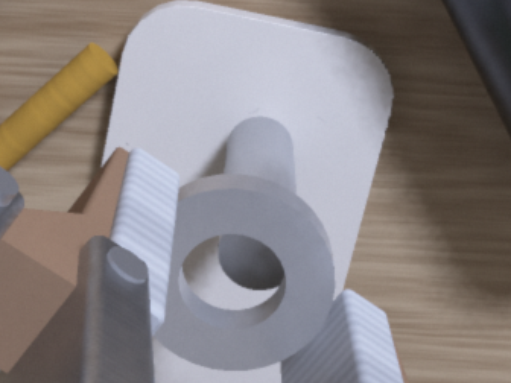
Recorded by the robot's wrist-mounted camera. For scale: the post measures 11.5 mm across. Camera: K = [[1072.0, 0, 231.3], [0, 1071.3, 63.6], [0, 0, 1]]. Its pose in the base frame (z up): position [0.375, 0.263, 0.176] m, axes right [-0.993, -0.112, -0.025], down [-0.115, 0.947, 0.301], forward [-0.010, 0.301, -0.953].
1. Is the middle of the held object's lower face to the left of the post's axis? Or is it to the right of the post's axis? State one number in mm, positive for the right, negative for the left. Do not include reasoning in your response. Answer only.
-3.5
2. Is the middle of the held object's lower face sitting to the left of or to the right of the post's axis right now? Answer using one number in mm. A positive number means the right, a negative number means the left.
-3.5
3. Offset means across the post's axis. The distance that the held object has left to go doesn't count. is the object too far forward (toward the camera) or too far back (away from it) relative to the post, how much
too far forward, 1.6 mm
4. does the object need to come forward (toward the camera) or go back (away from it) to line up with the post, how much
back, 1.6 mm
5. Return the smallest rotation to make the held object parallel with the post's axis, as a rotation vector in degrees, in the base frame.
[0, -1, 0]
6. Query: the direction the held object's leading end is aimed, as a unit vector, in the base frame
[-0.01, -0.01, -1.00]
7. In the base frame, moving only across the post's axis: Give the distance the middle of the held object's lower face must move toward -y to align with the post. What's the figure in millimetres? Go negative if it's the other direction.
-1.2
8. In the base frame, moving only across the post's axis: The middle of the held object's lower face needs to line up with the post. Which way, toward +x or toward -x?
-x
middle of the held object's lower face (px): [233, 264]
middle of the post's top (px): [259, 253]
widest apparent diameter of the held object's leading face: 198 px
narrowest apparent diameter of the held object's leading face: 176 px
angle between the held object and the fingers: 2 deg
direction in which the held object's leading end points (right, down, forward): [0.04, -0.31, 0.95]
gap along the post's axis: 6.3 mm
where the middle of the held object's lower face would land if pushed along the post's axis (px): [234, 242]
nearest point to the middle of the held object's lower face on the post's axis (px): [259, 275]
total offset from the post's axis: 3.8 mm
